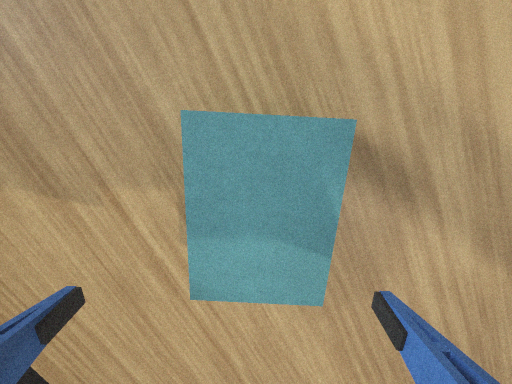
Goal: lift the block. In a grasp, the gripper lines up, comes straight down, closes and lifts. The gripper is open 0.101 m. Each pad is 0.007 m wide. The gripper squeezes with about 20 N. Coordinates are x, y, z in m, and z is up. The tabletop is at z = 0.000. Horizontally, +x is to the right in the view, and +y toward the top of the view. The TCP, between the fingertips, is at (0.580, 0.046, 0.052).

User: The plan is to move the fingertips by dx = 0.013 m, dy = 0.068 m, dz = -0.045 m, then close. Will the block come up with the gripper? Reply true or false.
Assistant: false
